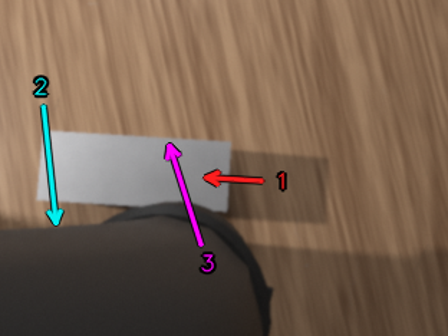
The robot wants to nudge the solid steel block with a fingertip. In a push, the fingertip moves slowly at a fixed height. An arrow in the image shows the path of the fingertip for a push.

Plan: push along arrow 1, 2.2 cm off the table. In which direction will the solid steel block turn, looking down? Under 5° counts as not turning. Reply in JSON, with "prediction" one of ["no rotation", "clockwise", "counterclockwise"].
{"prediction": "no rotation"}
